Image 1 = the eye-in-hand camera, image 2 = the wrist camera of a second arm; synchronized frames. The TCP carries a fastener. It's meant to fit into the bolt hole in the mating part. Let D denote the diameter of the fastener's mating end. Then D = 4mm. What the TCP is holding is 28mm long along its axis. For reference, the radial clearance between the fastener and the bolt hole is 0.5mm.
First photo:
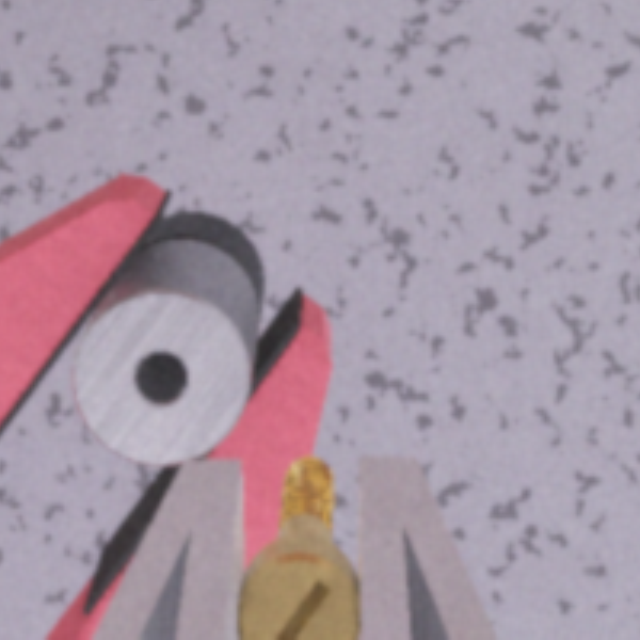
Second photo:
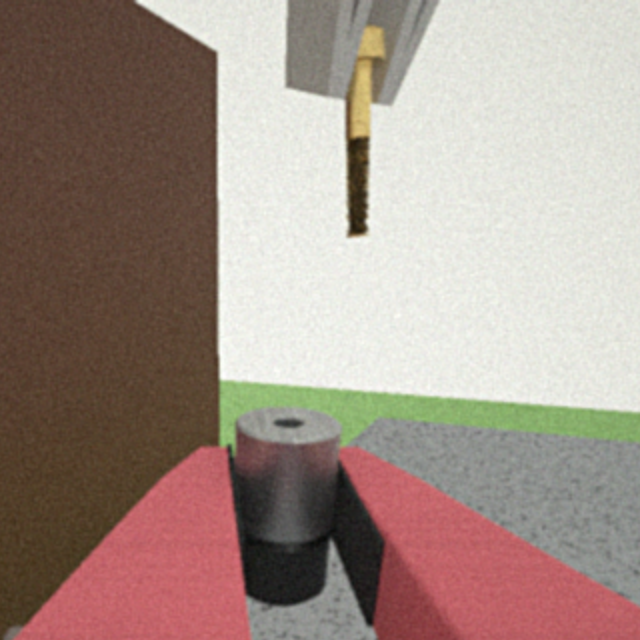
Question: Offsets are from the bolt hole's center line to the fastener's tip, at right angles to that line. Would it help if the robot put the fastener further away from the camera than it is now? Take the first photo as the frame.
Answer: Yes

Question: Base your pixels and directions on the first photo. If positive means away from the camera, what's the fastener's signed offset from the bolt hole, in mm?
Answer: -4.7 mm

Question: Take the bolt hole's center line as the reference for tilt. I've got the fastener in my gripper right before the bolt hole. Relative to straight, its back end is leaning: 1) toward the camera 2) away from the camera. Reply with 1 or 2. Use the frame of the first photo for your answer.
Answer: 1

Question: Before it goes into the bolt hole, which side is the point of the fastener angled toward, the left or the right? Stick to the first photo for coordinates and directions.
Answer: It's angled toward the right.
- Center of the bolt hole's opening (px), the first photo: (160, 378)
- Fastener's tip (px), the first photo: (309, 481)
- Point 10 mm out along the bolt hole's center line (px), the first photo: (147, 419)
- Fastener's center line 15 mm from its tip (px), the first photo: (304, 548)
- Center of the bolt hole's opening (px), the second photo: (288, 422)
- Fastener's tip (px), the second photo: (357, 237)
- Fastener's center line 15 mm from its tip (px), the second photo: (357, 131)
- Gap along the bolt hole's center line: 27.5 mm
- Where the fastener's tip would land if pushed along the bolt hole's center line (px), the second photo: (340, 402)
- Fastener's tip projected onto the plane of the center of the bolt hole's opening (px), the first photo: (315, 357)
